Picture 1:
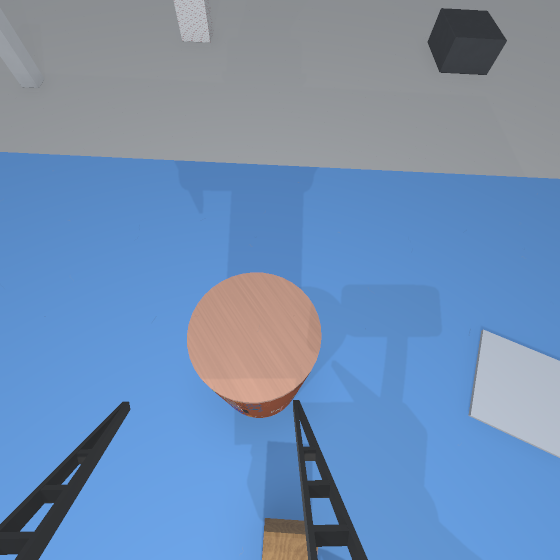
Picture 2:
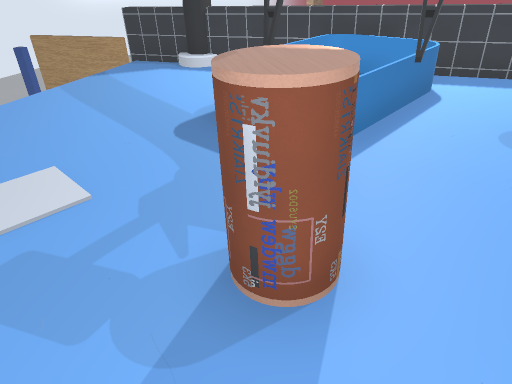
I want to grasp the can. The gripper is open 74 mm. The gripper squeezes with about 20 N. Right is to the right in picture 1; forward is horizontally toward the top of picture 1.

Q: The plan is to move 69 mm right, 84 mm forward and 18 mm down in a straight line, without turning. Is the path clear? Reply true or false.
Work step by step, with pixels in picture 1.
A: Path of the gripper's tip: [212, 404] to [337, 268]
Height above the table: 116 mm to 98 mm
After 37 mm, a finger hits the can at [192, 344].
Answer: false
